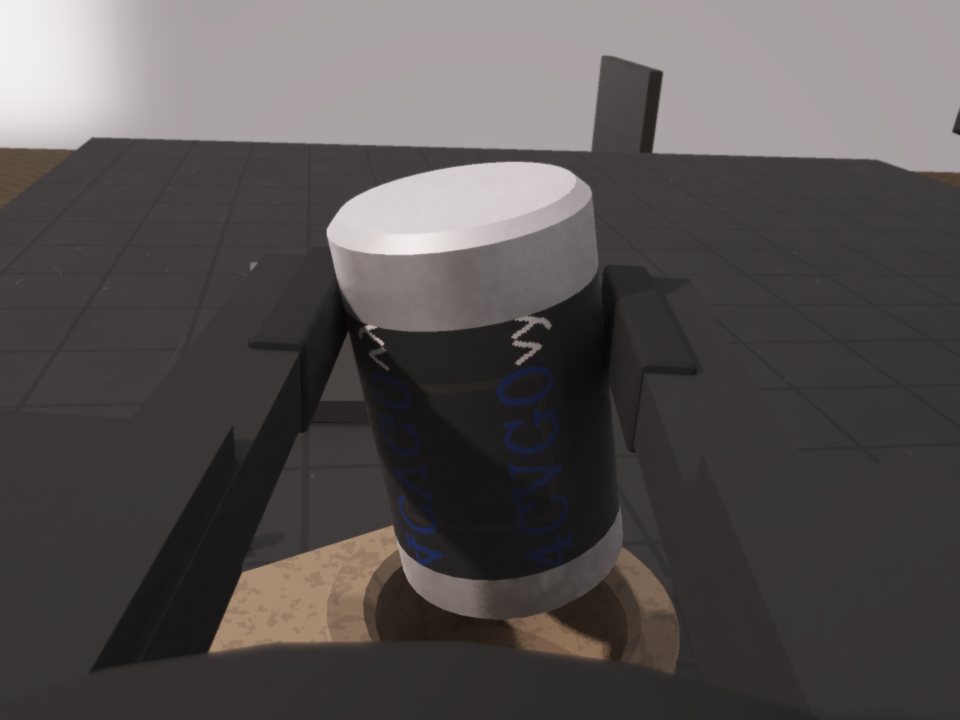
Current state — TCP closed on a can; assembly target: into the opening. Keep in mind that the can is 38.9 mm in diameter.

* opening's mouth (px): (502, 603)
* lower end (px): (512, 549)
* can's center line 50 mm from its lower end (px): (471, 287)
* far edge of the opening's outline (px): (509, 531)
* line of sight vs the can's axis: 52.3 degrees
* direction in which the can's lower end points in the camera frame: [0.14, 0.89, 0.43]
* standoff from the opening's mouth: 5.8 mm
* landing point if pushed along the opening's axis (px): (510, 576)

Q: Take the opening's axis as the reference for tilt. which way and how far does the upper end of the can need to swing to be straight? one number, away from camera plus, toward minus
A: +3.1°

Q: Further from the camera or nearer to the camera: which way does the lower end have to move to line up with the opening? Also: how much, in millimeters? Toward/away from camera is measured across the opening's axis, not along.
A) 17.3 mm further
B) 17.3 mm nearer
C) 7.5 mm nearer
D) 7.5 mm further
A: C

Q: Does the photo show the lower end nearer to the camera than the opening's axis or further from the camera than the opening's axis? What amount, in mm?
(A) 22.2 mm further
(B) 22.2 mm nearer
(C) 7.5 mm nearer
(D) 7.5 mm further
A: D
